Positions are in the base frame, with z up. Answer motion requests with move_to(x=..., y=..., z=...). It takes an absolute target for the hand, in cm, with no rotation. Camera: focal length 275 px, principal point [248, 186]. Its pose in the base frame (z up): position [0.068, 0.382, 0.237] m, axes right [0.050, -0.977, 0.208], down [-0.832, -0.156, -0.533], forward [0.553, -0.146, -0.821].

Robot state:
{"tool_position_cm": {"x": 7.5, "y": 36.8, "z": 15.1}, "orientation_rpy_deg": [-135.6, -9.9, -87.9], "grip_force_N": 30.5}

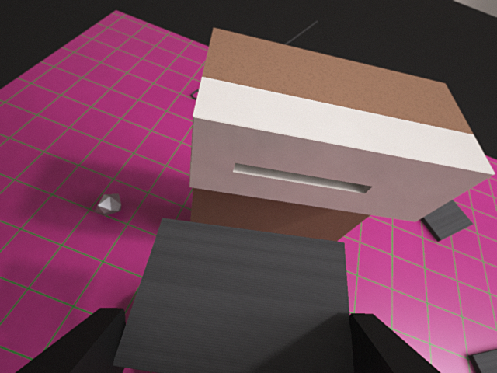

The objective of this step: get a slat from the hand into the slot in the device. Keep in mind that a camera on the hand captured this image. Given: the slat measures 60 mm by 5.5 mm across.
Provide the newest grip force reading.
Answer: 30.5 N
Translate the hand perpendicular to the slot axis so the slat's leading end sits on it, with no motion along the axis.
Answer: move_to(x=7.5, y=34.5, z=14.5)
